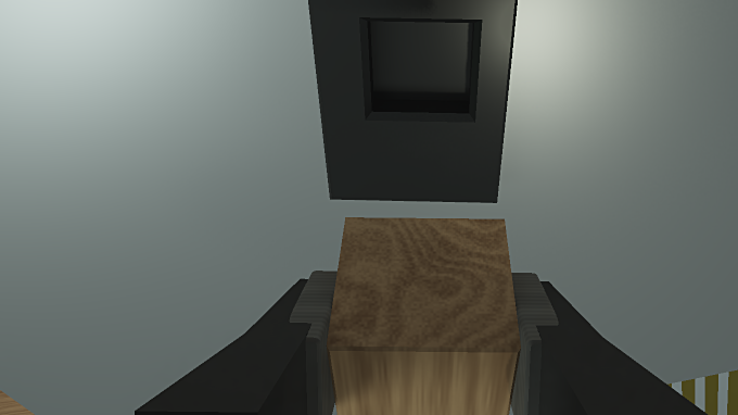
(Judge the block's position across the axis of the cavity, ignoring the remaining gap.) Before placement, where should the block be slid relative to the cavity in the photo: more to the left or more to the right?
It should be slid more to the left.
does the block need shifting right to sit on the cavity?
no
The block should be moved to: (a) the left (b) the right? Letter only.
a
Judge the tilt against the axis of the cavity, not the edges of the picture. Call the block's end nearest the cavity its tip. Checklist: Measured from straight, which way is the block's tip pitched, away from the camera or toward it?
The tip is pitched 2° toward the camera.
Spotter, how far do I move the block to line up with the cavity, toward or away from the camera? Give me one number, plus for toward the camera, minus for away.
+1.7 mm
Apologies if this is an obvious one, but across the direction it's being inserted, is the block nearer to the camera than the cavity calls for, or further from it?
further
